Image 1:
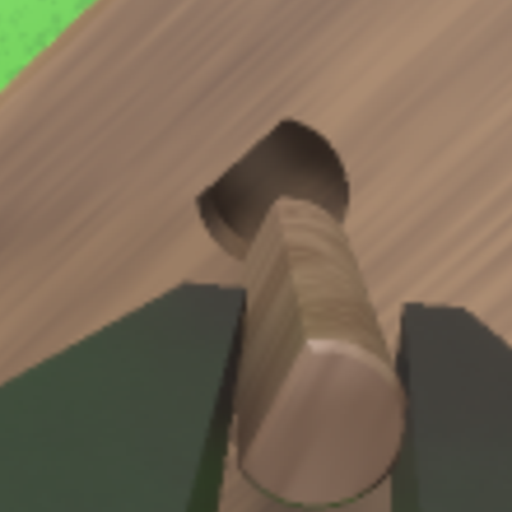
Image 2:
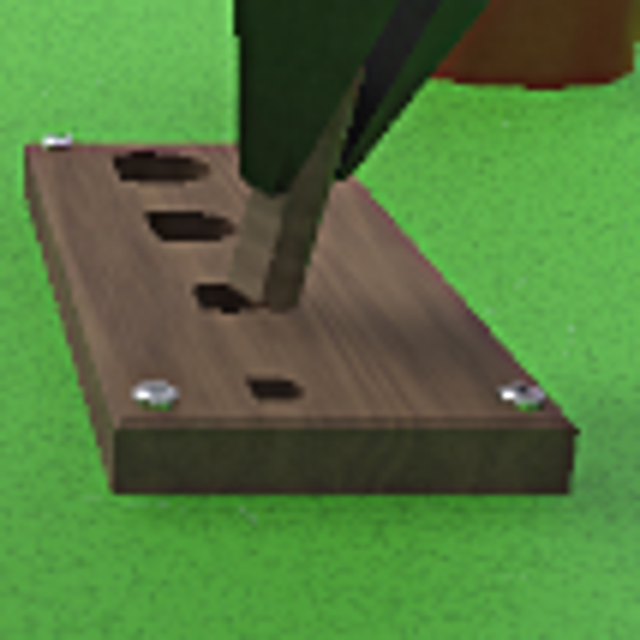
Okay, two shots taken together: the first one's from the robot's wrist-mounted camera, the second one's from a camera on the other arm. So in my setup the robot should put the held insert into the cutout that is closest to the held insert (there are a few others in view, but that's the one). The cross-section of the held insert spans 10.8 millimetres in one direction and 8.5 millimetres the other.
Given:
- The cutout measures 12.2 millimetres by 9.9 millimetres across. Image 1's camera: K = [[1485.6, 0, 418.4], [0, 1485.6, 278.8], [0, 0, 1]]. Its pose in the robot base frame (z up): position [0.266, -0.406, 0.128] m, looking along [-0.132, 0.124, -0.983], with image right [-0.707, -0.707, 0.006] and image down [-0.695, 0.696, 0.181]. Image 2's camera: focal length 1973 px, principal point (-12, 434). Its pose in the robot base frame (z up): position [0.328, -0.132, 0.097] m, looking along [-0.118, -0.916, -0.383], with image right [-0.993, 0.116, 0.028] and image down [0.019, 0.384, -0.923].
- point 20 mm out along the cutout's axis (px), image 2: (232, 156)
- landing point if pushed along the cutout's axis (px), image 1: (285, 260)
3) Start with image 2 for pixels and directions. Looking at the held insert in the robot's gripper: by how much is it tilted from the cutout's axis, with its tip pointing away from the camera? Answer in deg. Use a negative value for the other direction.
-3
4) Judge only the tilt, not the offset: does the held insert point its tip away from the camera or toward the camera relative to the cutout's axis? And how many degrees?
toward, 3°
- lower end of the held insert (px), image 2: (259, 297)
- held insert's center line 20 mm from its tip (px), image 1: (302, 349)
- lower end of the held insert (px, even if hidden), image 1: (284, 262)
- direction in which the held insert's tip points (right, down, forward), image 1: [-0.15, -0.30, 0.94]
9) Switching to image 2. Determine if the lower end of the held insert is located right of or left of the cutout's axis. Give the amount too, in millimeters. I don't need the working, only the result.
right, 5 mm
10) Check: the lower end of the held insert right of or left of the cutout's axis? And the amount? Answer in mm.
right, 5 mm
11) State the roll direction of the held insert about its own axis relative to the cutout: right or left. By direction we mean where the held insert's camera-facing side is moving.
right
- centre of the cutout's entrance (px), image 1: (272, 193)
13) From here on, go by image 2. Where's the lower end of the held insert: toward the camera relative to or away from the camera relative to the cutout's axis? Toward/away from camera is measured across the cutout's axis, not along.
toward
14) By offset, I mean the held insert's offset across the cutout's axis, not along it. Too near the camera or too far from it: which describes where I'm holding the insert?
Too near the camera.
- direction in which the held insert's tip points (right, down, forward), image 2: [-0.21, 0.91, 0.35]
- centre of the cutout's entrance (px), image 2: (221, 298)
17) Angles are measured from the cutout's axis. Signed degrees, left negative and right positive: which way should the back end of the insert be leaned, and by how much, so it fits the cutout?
-10°
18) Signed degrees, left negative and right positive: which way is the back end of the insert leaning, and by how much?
+10°
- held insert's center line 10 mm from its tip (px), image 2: (278, 228)
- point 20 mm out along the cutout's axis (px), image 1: (245, 231)
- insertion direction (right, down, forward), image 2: [-0.03, 0.92, 0.38]
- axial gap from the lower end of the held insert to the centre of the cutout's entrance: 1 mm
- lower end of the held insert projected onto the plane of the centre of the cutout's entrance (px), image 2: (258, 305)
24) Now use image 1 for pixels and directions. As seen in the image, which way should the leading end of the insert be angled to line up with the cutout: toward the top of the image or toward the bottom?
bottom
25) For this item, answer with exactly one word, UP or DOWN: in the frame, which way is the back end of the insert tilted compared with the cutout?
DOWN
